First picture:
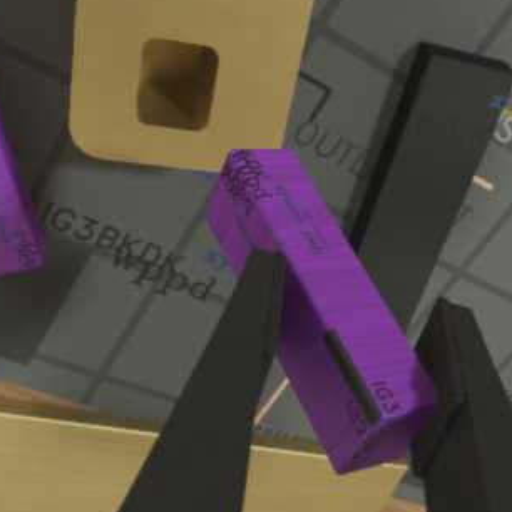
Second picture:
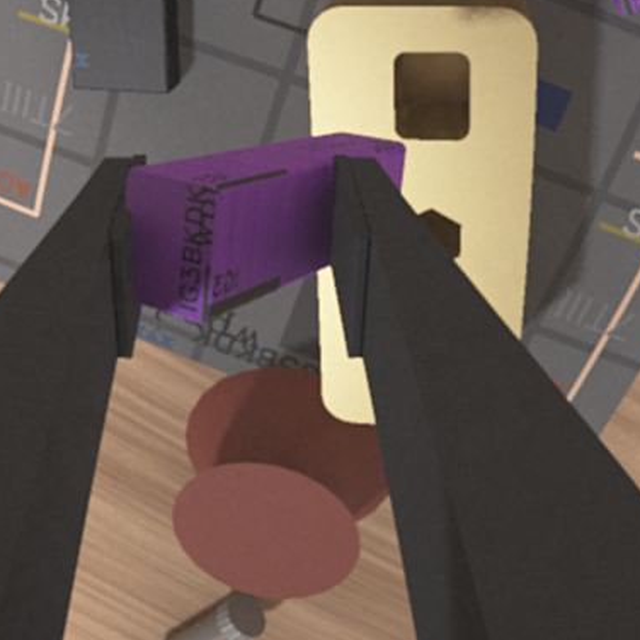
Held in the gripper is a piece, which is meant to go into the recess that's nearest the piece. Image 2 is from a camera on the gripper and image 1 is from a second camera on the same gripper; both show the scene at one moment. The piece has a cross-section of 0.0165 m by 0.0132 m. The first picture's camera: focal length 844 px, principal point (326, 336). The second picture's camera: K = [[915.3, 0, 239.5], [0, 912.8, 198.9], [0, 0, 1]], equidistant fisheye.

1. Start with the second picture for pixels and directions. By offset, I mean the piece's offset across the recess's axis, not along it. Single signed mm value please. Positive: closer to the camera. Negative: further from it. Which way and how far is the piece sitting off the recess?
-3.4

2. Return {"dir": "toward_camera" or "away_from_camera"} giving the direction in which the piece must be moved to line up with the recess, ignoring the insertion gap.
{"dir": "toward_camera"}
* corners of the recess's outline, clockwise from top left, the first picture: (143, 35), (221, 48), (207, 132), (134, 123)
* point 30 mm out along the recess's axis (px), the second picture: (424, 146)

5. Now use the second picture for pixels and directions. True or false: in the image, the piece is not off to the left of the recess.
False

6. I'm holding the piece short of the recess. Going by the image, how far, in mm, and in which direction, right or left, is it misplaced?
8.5 mm, left
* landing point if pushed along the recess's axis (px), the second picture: (389, 103)
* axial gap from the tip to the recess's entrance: 44.6 mm

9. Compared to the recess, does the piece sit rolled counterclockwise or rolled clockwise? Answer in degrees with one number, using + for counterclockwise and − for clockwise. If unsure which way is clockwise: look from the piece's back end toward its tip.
-4
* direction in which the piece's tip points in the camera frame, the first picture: [-0.43, -0.78, 0.46]
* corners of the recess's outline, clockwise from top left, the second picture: (392, 51), (471, 52), (469, 141), (394, 139)
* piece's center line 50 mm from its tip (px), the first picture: (373, 409)

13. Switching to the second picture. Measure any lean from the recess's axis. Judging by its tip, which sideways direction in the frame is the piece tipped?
Right
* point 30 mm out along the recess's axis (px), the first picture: (189, 148)
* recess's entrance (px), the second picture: (431, 96)
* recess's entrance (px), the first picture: (176, 86)
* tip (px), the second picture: (366, 184)
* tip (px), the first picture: (247, 183)
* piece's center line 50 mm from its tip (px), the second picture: (195, 236)

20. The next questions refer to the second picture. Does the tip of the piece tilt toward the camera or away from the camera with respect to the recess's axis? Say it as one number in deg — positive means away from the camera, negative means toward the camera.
11
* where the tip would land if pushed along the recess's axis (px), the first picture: (218, 85)
